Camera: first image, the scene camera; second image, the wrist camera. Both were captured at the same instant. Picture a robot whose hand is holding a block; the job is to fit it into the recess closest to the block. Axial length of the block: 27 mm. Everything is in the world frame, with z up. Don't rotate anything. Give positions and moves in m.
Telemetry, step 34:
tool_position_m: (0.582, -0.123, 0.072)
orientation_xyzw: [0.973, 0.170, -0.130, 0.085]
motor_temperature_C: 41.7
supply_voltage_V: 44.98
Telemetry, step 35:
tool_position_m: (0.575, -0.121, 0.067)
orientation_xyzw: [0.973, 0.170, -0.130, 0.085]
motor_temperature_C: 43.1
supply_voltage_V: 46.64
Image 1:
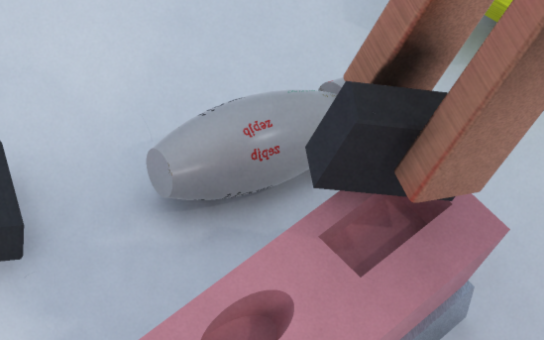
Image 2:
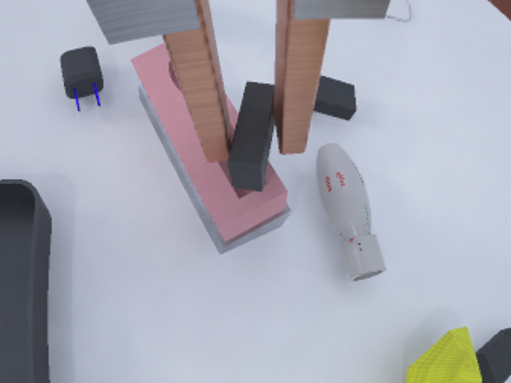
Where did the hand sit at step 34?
(0.582, -0.123, 0.072)
